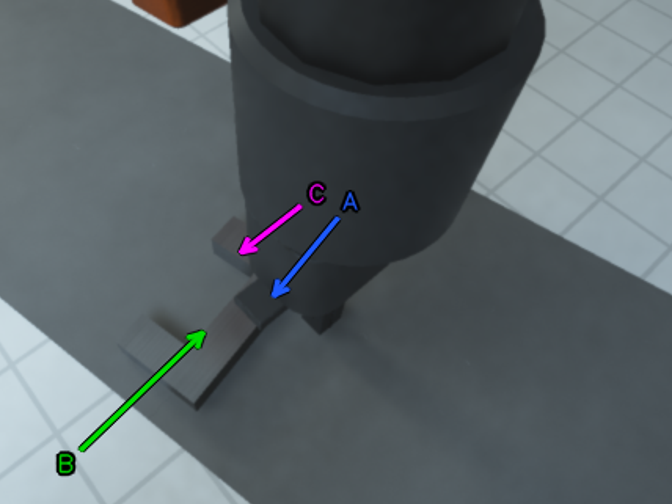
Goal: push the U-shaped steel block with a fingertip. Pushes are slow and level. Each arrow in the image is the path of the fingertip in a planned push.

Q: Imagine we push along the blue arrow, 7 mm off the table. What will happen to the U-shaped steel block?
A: It slides, and turns clockwise by about 10° (seen from above).
